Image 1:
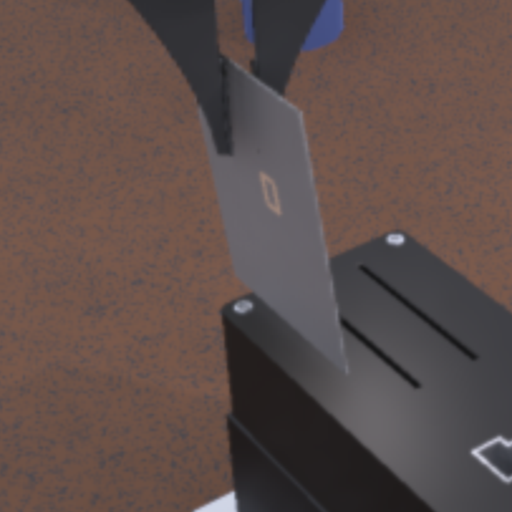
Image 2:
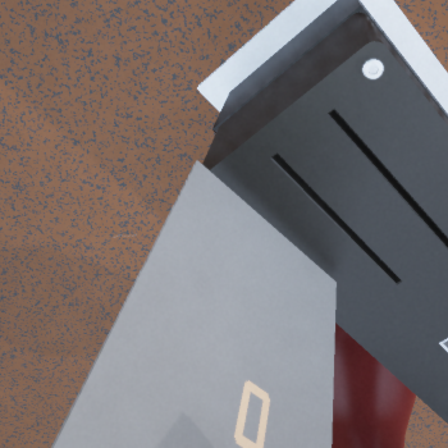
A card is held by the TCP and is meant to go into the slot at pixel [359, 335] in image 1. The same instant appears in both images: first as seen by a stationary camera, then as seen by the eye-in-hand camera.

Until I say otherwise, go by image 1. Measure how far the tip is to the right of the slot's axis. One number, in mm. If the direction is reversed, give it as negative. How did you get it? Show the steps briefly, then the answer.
Tip at x=289, y=323, slot at x=359, y=335
Gap along the axis ≈ 2.9 mm
Pushed straight in, it lands at x=290, y=331
Its miss has a component of 68.3 px left
Scale that way ≈ 3.67 px/mm
Offset = 68.3 / 3.67 = 18.6 mm
Answer: -18.6

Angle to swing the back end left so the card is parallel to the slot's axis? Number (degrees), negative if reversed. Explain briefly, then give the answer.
Tip at x=289, y=323
50 mm back along its center line: x=260, y=180
If it were straight, that would be at x=277, y=168
The difference has a component of 16.8 px left
At about 3.92 px/mm, that's 16.8 / 3.92 = 4.3 mm
Its back end leans asin(4.3 / 50) = 5° that way, so its tip points right
Answer: -5

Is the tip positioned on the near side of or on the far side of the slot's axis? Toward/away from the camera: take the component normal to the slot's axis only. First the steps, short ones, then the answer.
Image 1: tip at x=289, y=323, slot at x=359, y=335
Image 2: tip at x=271, y=226, slot at x=340, y=223
Let g be the gap along the axis, d the offset away from image 1's camera, and s the offset to the right in image 1
s ≈ -18.6 mm
In image 1 it looks 4.6 mm out along the axis: 0.79 g + 0.62 d + 0.02 s = 4.6
In image 2 it looks -1.2 mm out along the axis: 0.58 g - 0.82 d - 0.04 s = -1.2
Solving: g = 2.9 mm, d = 4.4 mm
Answer: Far side

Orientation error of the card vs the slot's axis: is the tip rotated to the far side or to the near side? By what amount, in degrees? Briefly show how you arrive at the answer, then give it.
Tip at x=289, y=323
50 mm back along its center line: x=260, y=180
If it were straight, that would be at x=277, y=168
The difference has a component of 9.6 px to the near side
At about 2.1 px/mm, that's 9.6 / 2.1 = 4.6 mm
Its back end leans asin(4.6 / 50) = 5° that way, so its tip points to the far side
Answer: 5 degrees to the far side

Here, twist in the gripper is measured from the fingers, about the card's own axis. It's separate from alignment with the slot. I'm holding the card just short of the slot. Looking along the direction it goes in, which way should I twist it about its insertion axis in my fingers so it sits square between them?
Clockwise

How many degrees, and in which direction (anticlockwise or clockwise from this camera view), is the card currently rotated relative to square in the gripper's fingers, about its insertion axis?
29°, anticlockwise
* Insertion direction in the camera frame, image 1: [0.02, 0.85, 0.52]
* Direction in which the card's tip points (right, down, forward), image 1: [0.09, 0.79, 0.60]
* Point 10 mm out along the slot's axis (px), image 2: x=343, y=246
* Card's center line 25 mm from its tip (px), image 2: x=255, y=300
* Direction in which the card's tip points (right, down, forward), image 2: [0.07, -0.51, 0.86]
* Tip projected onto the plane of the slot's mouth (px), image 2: x=271, y=219
